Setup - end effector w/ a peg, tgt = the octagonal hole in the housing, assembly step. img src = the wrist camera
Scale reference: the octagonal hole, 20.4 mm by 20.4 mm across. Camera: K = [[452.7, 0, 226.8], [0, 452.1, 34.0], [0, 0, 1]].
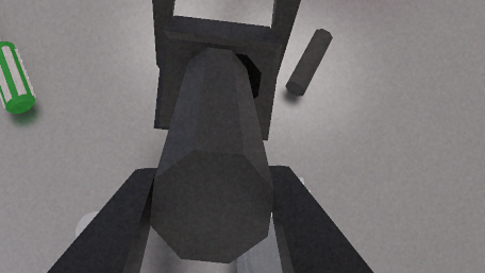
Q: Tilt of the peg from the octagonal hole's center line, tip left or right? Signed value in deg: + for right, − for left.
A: 0
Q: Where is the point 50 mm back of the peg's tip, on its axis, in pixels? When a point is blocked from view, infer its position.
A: [214, 134]
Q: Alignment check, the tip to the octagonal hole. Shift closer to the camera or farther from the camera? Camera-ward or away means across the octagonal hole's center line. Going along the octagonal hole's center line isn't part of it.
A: Farther
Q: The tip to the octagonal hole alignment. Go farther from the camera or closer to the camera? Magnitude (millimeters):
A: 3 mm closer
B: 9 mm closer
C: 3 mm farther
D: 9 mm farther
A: C
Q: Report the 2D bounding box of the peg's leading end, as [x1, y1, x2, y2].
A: [186, 47, 246, 105]
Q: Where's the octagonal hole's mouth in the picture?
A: [231, 81]
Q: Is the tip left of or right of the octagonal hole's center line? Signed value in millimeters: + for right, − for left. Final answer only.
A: -5
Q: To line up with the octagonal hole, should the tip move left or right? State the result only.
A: Right
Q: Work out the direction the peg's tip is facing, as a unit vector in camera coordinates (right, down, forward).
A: [-0.02, -0.18, 0.98]
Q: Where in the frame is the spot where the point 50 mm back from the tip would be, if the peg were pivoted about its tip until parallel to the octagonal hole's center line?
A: [214, 134]
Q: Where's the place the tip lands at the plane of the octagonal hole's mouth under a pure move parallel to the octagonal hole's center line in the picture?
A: [216, 74]
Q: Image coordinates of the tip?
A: [216, 77]
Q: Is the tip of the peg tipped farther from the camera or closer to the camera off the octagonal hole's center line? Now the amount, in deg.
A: 0°
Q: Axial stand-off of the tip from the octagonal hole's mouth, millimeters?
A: 4 mm
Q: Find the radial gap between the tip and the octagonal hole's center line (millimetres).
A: 6 mm
